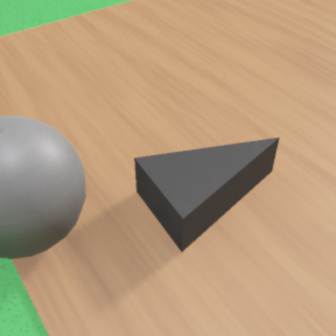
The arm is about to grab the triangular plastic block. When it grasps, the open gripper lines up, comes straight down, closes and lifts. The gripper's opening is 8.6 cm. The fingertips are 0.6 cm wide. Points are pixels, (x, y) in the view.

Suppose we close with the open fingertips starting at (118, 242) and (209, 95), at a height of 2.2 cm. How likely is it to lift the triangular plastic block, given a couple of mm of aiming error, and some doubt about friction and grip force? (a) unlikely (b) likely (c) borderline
a
